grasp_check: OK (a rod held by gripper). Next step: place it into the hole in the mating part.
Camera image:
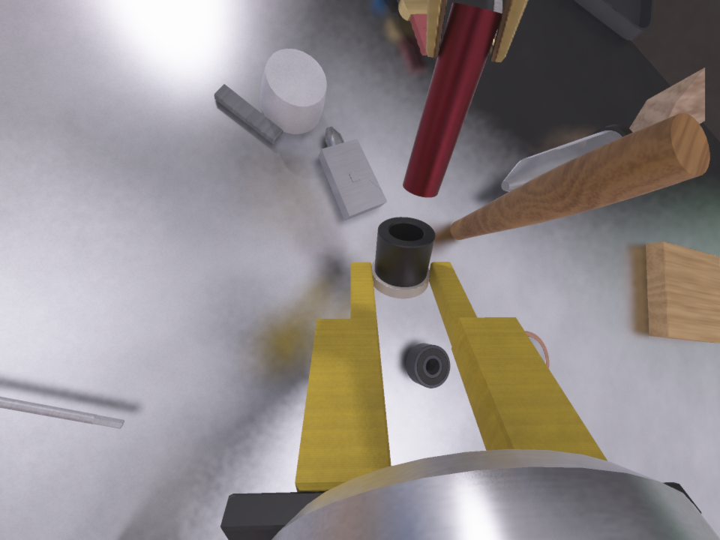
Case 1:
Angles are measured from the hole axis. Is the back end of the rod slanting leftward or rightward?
It slants rightward.

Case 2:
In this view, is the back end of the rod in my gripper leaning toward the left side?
No

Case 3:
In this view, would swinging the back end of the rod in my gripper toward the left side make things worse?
No

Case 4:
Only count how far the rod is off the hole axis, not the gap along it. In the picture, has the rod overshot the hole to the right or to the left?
It has overshot to the right.

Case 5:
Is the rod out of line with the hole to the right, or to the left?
right

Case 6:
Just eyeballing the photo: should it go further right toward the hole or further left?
It should go further left.
